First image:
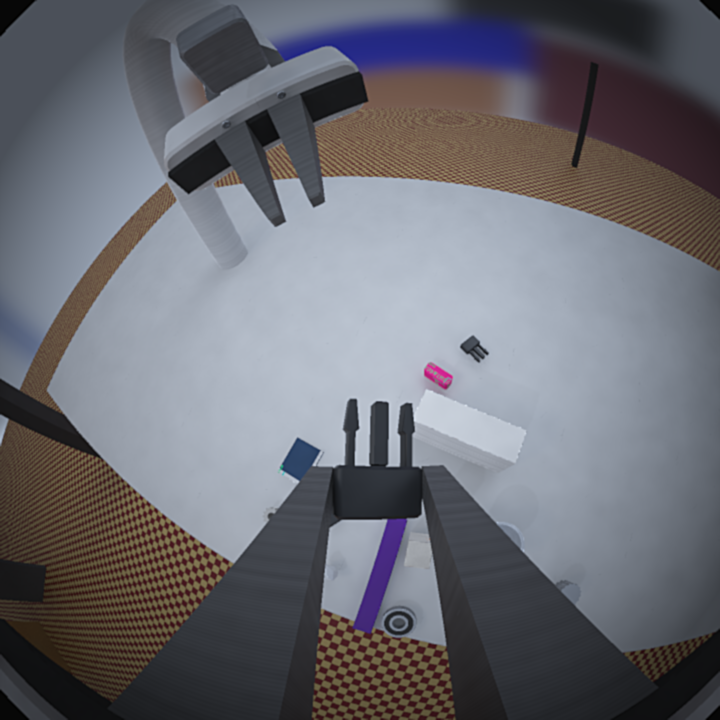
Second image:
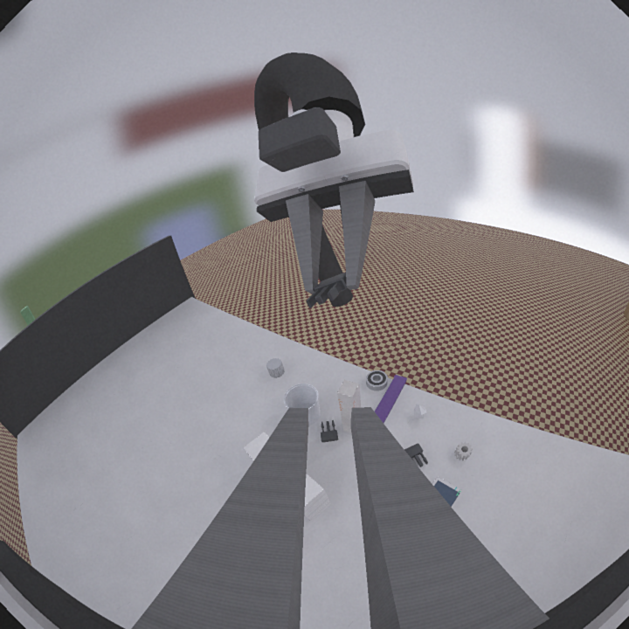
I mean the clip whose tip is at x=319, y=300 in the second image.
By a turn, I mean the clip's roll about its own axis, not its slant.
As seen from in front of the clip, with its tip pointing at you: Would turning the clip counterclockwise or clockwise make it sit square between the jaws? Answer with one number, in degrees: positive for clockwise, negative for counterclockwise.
+13
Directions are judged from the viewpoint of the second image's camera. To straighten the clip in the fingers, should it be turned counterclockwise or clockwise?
clockwise
